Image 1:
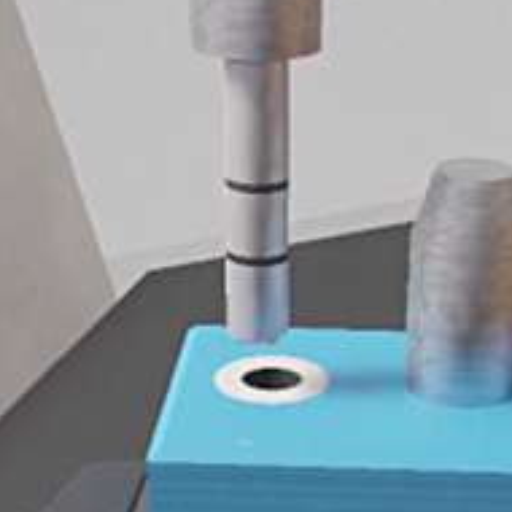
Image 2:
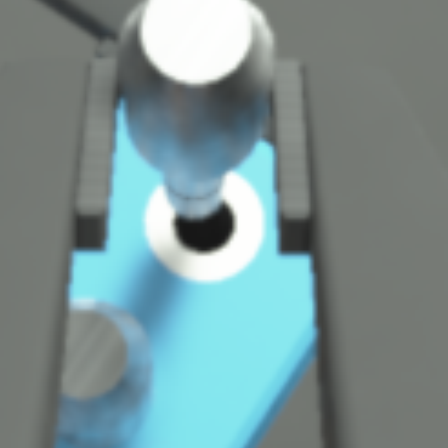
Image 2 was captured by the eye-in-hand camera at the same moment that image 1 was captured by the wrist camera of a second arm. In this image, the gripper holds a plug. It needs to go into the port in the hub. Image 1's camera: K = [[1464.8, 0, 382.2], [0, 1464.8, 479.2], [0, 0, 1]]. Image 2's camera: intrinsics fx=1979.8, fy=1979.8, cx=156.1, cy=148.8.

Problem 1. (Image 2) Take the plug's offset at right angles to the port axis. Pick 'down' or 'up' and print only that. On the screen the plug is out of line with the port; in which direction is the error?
up
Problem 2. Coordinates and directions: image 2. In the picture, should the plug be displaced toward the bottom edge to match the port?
Yes
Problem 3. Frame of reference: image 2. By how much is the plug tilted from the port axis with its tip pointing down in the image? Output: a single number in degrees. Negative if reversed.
0
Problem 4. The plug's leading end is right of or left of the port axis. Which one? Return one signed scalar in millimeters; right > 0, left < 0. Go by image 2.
-1.2
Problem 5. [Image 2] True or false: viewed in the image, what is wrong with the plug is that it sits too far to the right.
False
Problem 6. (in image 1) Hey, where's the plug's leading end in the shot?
(257, 338)
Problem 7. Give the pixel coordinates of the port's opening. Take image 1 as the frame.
(271, 379)
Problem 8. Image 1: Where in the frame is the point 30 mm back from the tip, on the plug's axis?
(256, 46)
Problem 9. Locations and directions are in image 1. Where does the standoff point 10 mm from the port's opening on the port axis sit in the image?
(271, 292)
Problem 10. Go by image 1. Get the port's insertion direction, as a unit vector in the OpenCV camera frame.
[-0.03, 0.89, 0.46]
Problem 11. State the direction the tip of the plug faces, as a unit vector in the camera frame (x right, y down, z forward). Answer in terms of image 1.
[-0.04, 0.89, 0.46]
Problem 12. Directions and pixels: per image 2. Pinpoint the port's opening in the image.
(204, 223)
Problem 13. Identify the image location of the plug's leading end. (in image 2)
(193, 189)
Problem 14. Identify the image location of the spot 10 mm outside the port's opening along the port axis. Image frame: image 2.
(205, 201)
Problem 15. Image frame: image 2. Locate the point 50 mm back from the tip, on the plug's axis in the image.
(195, 45)
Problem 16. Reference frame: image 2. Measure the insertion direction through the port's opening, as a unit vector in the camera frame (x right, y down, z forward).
[0.01, 0.25, 0.97]
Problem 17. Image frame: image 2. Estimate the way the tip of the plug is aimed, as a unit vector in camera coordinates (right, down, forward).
[0.01, 0.24, 0.97]
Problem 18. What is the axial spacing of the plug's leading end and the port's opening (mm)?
5.6 mm
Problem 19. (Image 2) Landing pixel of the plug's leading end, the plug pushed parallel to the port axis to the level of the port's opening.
(193, 201)
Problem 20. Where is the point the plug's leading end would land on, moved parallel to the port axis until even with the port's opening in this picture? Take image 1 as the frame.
(258, 387)
